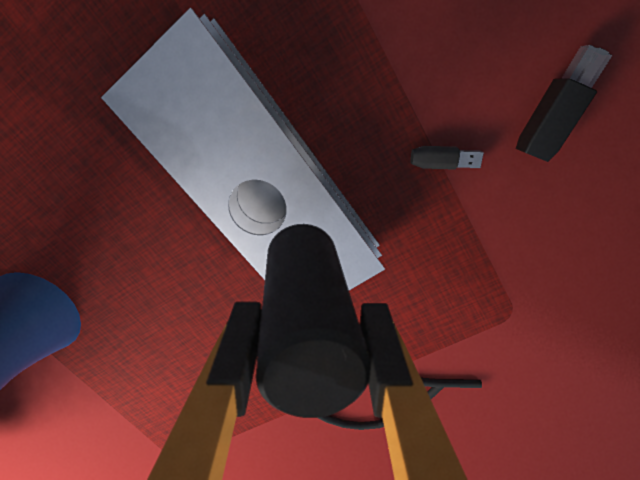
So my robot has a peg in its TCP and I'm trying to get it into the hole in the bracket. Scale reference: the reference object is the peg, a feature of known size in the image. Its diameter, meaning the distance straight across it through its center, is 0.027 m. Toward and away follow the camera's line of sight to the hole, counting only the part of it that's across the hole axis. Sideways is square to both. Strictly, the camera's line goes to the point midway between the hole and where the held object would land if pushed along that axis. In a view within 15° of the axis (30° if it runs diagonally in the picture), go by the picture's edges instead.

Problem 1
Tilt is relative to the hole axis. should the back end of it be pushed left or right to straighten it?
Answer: left
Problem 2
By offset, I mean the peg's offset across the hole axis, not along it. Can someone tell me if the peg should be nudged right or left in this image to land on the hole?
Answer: It should be nudged left.
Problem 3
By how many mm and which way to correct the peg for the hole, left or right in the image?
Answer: 25.5 mm left
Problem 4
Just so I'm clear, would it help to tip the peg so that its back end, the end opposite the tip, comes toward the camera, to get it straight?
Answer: No
